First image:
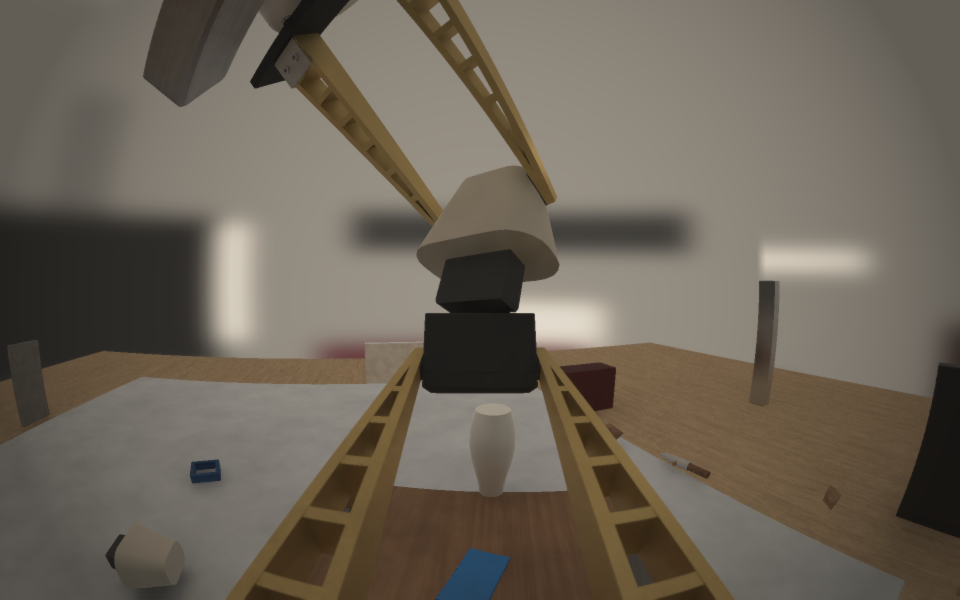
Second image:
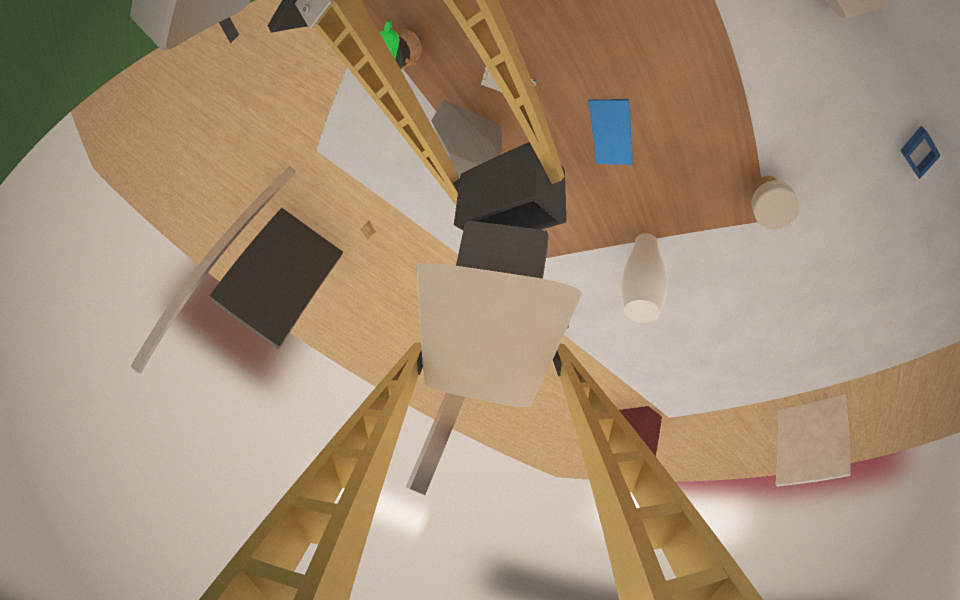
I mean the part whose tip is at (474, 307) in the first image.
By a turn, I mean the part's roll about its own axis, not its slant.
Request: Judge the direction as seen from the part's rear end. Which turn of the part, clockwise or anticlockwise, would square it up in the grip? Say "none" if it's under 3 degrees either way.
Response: Clockwise
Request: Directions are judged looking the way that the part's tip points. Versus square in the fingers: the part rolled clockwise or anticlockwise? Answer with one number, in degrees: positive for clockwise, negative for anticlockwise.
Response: -8.8
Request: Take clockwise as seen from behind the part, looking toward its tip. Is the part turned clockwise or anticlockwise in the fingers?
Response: Anticlockwise
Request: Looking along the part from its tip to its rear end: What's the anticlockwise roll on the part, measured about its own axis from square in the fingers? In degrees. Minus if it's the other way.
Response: -8.8
